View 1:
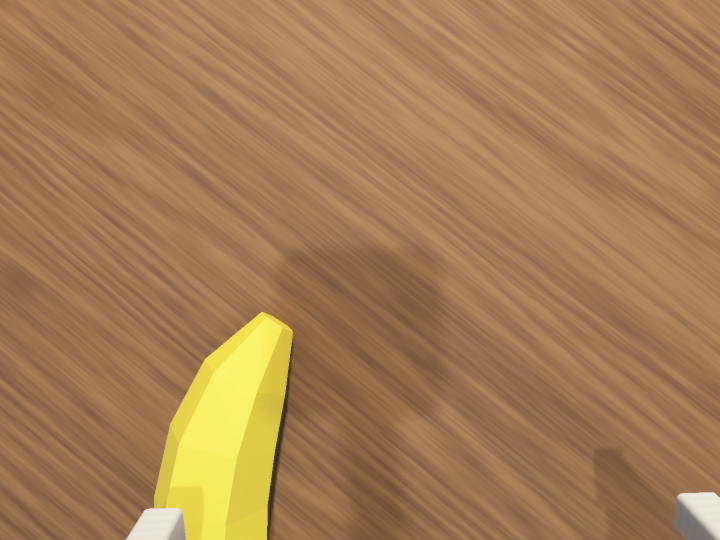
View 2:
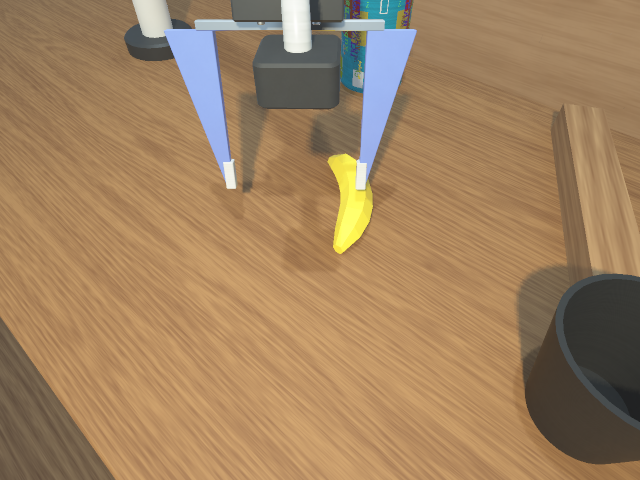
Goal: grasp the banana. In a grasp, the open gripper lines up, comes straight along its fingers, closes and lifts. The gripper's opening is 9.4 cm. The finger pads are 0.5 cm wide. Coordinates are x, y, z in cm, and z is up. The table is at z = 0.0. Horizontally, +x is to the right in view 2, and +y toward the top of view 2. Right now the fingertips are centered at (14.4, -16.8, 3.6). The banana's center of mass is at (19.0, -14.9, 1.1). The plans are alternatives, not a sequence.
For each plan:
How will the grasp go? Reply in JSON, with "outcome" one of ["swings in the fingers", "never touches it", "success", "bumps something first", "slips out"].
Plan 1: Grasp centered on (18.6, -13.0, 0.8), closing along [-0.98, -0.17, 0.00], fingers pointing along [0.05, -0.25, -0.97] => {"outcome": "success"}
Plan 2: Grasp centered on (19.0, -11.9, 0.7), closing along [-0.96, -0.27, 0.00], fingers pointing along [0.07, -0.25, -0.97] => {"outcome": "success"}
